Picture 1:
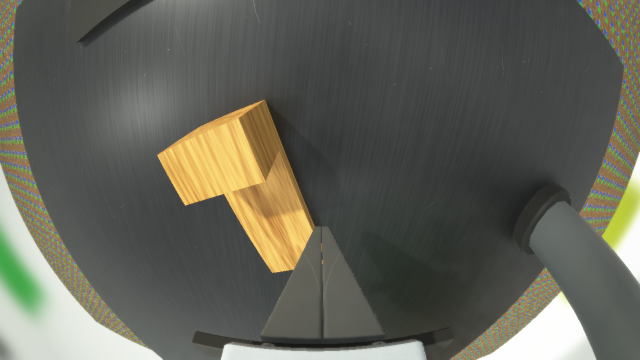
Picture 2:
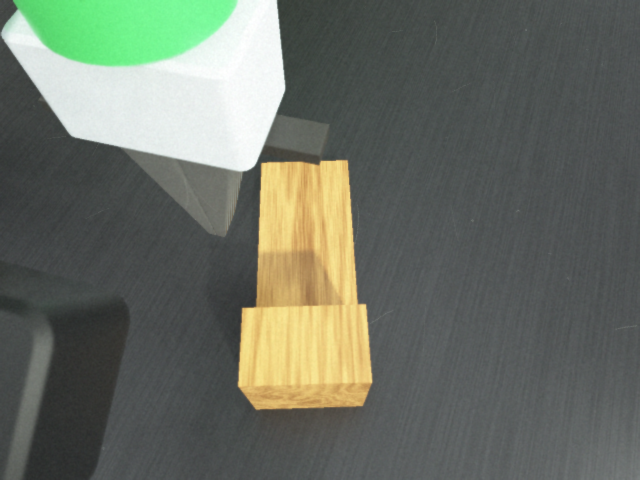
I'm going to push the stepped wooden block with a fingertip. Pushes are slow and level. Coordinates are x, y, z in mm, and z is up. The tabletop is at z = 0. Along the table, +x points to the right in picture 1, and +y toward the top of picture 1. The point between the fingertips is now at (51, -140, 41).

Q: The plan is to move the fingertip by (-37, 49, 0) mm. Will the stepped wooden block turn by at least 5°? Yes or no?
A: Yes

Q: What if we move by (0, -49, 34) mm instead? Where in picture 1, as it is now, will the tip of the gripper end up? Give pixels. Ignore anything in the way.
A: (321, 328)

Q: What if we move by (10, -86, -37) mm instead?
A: (331, 276)

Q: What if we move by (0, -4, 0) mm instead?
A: (321, 240)

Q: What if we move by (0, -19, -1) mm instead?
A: (321, 255)

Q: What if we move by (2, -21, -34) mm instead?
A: (324, 224)

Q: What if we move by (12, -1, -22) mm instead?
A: (340, 212)
